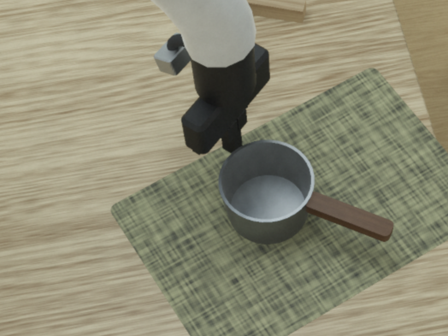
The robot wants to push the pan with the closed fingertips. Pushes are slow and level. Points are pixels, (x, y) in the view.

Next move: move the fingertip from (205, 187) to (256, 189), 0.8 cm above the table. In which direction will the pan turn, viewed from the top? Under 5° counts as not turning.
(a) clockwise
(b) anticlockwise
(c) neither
a
